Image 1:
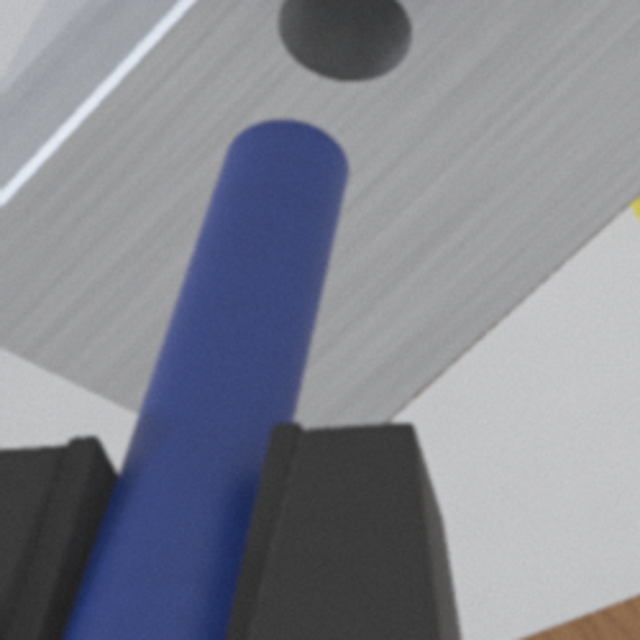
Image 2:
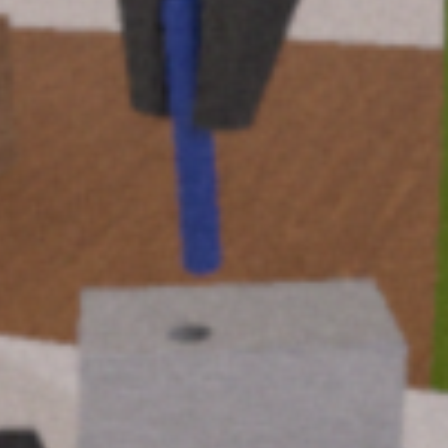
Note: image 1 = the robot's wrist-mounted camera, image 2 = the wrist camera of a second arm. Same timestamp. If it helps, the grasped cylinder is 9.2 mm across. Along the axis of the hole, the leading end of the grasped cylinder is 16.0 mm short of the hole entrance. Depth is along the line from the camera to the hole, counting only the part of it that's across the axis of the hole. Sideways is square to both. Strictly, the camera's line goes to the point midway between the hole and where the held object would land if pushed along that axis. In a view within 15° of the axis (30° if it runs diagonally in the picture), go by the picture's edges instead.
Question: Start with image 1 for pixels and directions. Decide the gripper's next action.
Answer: Swing the grasped cylinder's tail end 3° away from the viewer, pivoting on its leading end. Move the grasped cylinder 1.3 mm to the right and 2.7 mm toward the viewer. Then slide it straight in.
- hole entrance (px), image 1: [345, 29]
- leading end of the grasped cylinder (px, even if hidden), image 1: [289, 160]
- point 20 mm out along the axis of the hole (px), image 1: [305, 167]
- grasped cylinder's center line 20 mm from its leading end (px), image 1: [244, 320]
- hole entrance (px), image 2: [190, 333]
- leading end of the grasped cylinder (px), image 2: [202, 269]
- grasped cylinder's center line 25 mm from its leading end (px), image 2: [195, 167]
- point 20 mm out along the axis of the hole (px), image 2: [189, 253]
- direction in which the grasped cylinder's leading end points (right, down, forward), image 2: [0.10, 0.95, 0.29]
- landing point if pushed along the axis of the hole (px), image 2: [202, 332]
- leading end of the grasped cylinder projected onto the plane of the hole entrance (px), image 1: [322, 50]

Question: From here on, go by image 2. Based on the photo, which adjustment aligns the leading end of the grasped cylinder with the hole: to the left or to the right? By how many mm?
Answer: 3.0 mm left
